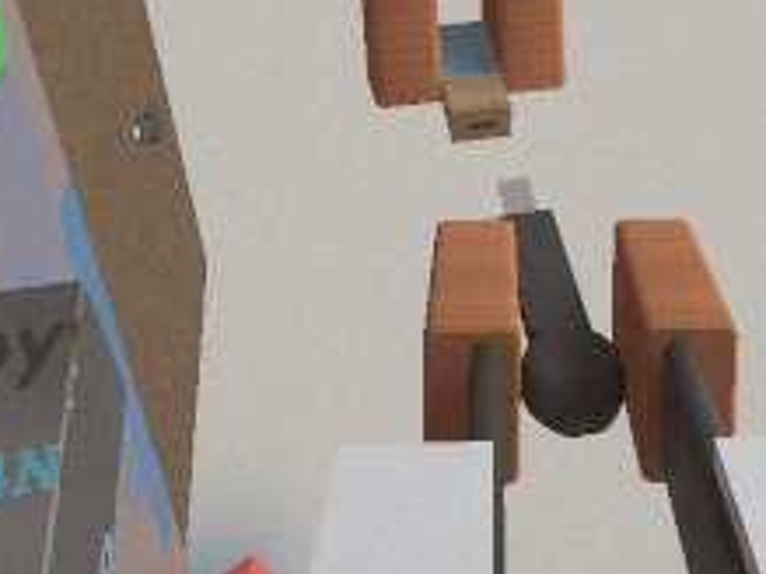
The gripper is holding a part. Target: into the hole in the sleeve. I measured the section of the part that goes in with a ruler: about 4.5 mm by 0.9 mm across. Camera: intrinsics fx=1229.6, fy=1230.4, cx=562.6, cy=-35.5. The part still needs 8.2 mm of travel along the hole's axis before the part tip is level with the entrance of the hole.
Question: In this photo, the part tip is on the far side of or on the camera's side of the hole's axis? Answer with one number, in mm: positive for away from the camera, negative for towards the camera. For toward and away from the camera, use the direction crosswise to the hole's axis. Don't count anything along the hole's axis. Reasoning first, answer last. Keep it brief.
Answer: Tip at (512, 181), hole at (481, 125)
Gap along the axis ≈ 8.2 mm
Pushed straight in, it lands at (502, 146)
Its miss has a component of 26.2 px away from the camera
Scale that way ≈ 5.05 px/mm
Offset = 26.2 / 5.05 = 5.2 mm
=> 5.2
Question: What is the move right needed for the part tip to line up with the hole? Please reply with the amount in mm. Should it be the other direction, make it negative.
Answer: -2.1
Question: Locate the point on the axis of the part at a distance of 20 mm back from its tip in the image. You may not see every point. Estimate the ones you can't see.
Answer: (542, 278)
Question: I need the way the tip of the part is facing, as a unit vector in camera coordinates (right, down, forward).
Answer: [-0.23, -0.51, 0.83]
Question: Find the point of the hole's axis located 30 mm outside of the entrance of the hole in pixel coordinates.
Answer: (522, 266)
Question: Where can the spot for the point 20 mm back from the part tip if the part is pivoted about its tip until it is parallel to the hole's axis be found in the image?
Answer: (542, 278)
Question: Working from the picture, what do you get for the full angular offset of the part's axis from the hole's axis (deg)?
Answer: 0
